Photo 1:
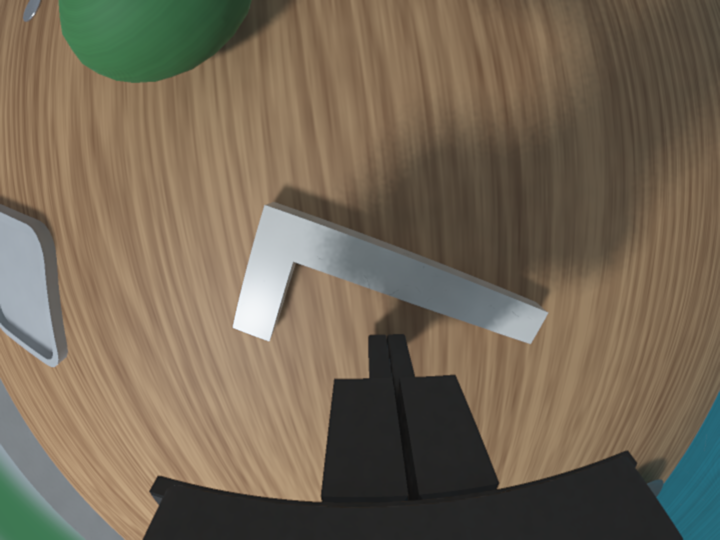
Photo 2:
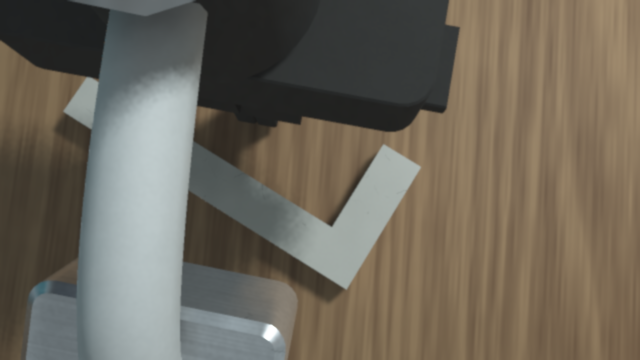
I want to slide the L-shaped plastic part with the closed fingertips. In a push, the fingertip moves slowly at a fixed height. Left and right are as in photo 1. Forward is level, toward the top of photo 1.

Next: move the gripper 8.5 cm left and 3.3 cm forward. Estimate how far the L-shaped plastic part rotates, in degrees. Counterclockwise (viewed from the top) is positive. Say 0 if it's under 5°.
-19

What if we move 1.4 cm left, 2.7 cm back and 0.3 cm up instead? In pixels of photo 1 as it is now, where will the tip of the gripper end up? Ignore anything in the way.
(352, 399)
